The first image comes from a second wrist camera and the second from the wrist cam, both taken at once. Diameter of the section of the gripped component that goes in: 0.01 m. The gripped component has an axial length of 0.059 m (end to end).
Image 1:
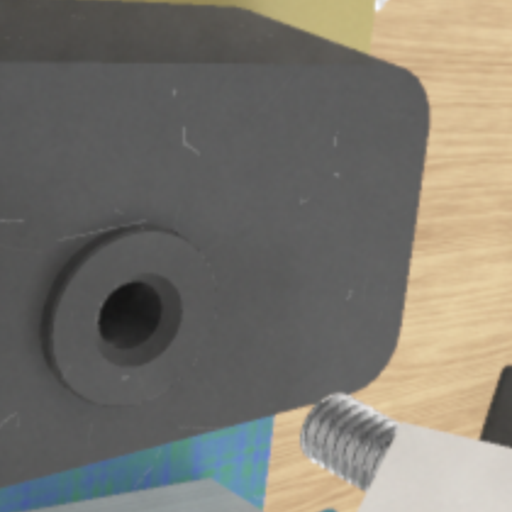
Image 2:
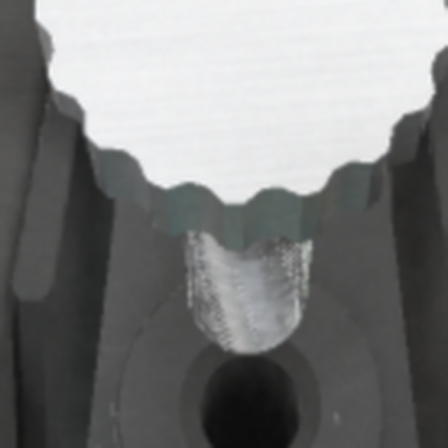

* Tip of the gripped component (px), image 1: [327, 426]
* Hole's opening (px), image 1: [139, 320]
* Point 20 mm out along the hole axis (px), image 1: [230, 372]
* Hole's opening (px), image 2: [250, 405]
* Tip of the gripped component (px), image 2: [248, 292]
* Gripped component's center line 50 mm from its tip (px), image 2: [246, 50]
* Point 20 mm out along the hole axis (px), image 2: [250, 352]
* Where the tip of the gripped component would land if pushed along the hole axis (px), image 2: [248, 405]
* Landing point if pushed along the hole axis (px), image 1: [139, 319]
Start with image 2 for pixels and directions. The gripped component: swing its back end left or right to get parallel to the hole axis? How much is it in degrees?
0°
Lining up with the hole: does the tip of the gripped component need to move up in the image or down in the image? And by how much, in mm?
0.0 mm
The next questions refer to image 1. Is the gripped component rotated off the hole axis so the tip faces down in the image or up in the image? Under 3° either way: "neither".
neither
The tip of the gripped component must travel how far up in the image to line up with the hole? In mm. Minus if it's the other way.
-0.1
